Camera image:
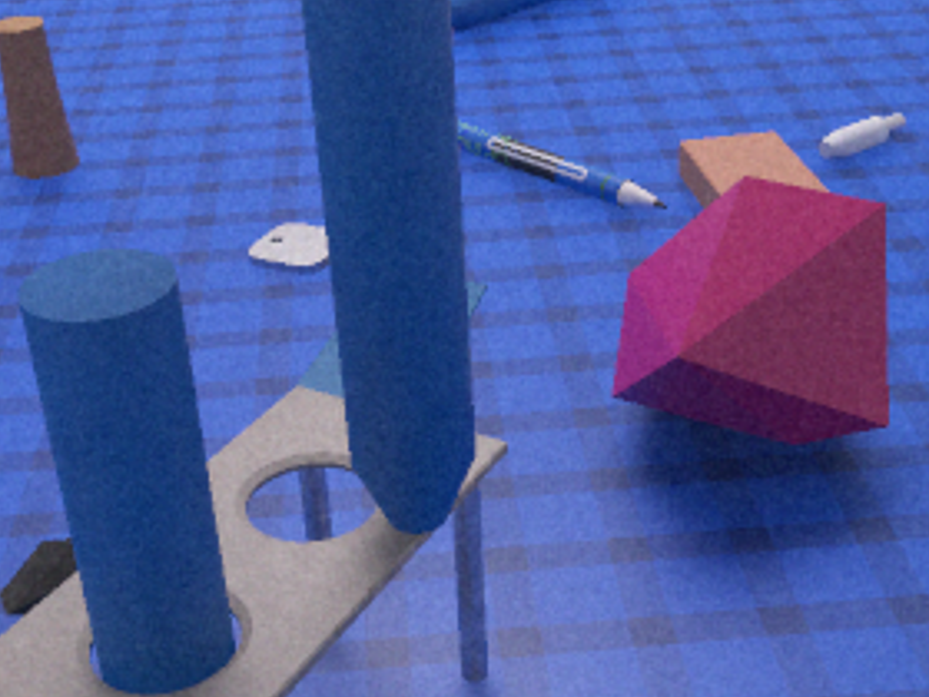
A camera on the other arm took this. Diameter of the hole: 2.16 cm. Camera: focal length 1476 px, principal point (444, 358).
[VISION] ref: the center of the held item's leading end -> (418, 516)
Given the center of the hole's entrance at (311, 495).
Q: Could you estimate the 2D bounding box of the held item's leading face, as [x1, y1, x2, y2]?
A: [388, 499, 447, 533]

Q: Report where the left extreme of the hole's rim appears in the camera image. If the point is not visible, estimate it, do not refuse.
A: (244, 502)

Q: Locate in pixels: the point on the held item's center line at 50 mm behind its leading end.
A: (394, 223)

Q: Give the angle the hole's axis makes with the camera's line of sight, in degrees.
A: 55 degrees

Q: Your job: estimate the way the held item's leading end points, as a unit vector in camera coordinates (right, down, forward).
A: [0.06, 0.87, 0.49]

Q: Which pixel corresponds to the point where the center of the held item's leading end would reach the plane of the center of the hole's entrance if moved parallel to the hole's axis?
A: (418, 517)

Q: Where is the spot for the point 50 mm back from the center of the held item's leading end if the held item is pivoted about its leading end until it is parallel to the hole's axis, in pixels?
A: (397, 226)

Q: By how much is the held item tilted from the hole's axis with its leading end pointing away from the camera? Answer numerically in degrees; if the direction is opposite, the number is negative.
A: -1

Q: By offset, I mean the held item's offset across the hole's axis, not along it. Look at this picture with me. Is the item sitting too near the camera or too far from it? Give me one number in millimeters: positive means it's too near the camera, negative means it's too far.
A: +8.7 mm

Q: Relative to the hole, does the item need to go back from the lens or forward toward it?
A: Back from the lens, 8.7 mm.

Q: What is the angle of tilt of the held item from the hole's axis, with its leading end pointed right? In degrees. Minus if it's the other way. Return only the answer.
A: 0
